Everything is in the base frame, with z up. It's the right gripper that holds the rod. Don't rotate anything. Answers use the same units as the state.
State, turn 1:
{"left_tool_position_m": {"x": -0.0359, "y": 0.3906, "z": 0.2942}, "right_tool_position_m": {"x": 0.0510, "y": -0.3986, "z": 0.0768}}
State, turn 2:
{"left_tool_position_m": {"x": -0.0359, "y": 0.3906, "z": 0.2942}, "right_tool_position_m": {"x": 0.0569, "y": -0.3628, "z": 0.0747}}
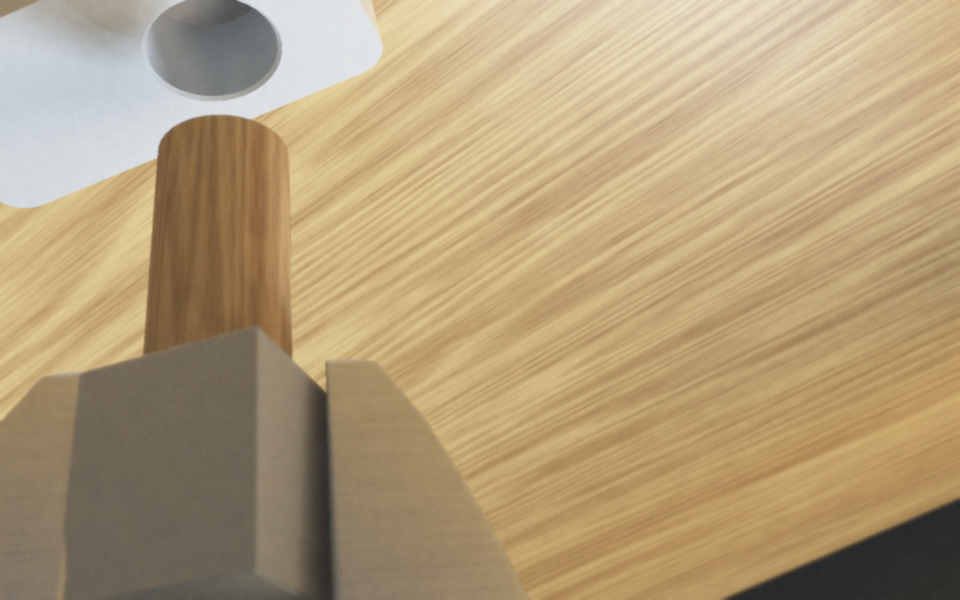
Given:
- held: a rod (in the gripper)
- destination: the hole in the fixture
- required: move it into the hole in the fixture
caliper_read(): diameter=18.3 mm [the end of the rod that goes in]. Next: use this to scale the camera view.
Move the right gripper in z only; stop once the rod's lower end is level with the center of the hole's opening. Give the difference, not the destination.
{"x": 0.0000, "y": 0.0000, "z": -0.0199}
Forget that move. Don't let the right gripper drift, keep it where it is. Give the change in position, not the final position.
{"x": 0.0000, "y": 0.0000, "z": 0.0000}
